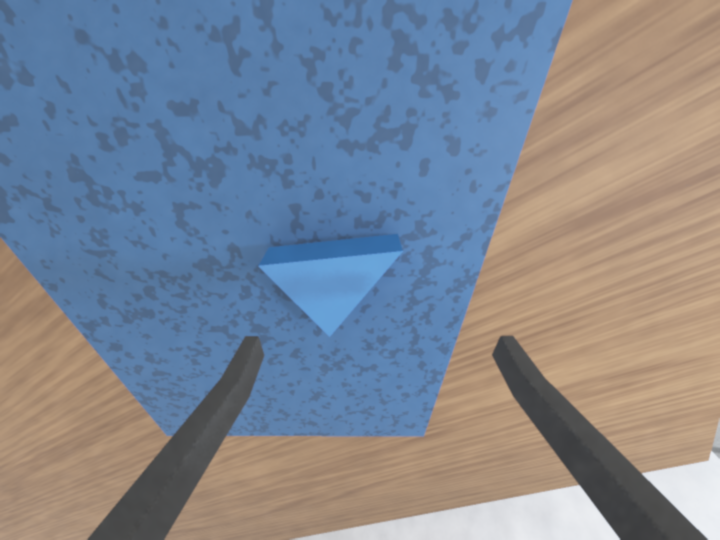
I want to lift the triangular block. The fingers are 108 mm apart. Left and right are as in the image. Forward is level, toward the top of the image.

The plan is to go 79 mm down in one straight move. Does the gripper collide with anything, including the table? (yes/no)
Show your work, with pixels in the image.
Path of the gripper's tip: (379, 346) to (371, 257)
Height above the table: 76 mm to -3 mm
After 53 mm, a finger hits the triangular block at (280, 287).
Answer: yes
